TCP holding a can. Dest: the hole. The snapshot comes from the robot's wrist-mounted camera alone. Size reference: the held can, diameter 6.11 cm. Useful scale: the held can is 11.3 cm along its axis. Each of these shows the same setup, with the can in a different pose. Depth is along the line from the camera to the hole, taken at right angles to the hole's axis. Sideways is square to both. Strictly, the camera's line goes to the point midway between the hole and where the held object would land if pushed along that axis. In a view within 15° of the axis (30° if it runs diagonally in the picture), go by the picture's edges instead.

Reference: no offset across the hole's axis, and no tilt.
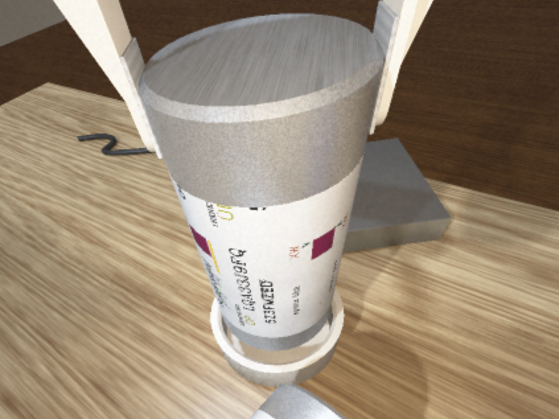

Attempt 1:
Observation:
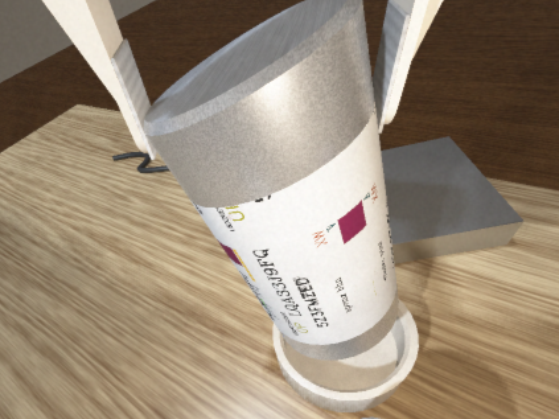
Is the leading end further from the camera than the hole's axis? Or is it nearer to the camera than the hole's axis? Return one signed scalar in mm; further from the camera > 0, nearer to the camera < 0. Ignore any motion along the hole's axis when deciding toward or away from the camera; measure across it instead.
3.5

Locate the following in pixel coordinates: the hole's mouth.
(341, 330)

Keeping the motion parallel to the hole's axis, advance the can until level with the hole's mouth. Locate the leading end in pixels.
(333, 323)

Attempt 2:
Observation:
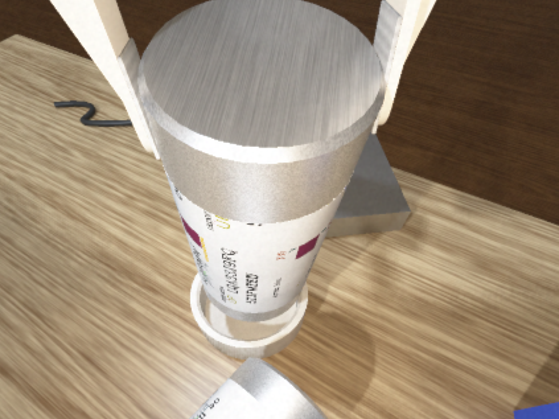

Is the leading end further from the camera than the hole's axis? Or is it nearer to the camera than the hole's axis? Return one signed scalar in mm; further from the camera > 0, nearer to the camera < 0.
0.1

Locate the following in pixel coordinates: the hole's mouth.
(248, 291)

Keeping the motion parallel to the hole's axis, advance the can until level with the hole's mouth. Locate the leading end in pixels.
(254, 290)

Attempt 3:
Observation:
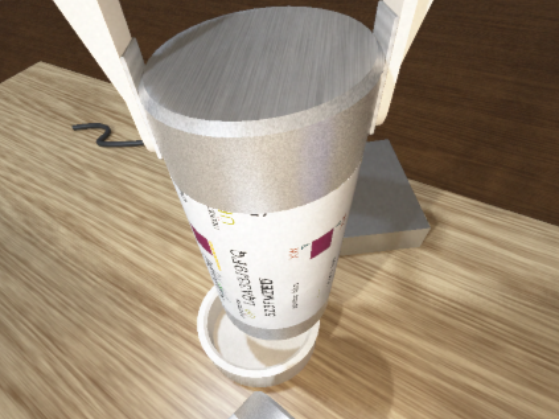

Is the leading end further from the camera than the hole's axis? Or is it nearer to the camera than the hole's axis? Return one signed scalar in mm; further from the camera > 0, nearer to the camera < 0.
3.8

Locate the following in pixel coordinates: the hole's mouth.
(257, 316)

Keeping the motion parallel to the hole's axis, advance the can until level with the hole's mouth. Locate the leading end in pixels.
(275, 308)

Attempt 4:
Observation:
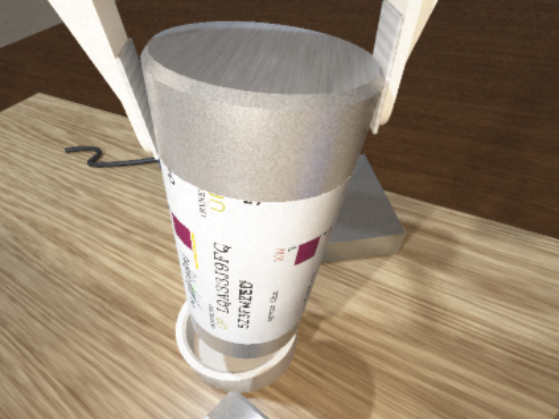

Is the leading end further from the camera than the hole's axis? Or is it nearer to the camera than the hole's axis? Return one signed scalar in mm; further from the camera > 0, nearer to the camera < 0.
-8.1

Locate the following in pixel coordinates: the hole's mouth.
(235, 320)

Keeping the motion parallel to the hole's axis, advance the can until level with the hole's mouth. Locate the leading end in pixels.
(249, 328)

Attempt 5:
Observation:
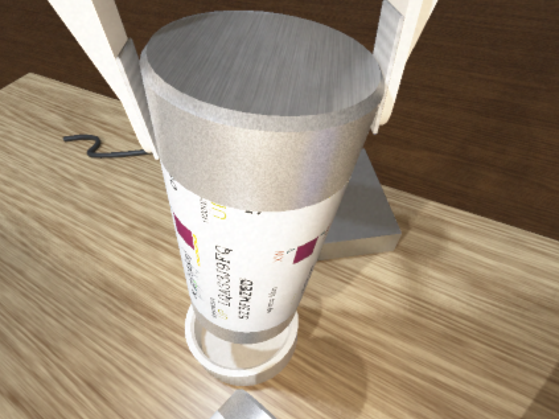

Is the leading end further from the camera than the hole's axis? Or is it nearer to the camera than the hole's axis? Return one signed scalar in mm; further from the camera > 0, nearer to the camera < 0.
-3.1

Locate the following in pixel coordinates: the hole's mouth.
(240, 320)

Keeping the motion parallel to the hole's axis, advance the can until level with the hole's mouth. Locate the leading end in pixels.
(251, 321)

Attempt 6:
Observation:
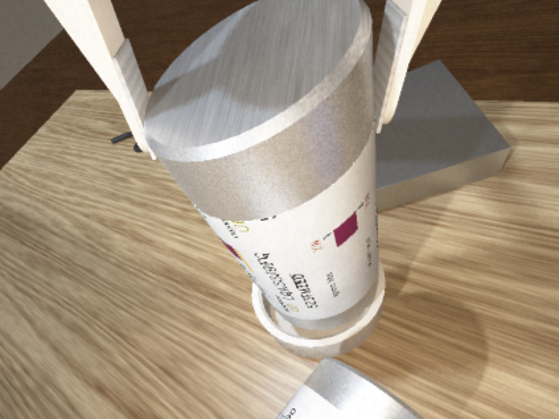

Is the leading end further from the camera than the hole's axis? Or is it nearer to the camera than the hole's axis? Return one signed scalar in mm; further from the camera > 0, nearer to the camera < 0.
-2.7

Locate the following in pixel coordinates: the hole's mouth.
(313, 283)

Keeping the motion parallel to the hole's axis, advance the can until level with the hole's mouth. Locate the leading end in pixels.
(322, 285)

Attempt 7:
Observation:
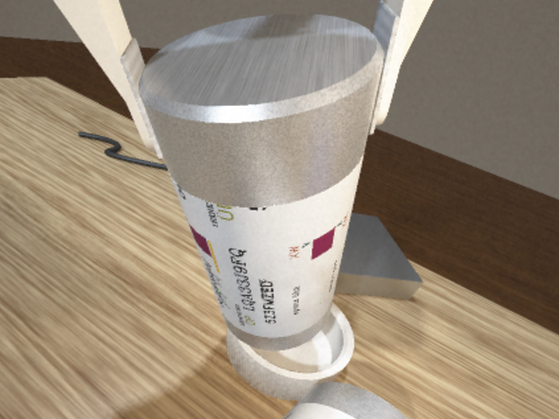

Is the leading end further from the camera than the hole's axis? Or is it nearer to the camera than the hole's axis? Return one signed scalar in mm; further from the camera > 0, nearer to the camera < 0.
-6.1

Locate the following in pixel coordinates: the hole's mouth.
(293, 323)

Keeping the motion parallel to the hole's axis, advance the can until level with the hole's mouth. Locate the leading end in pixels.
(268, 320)
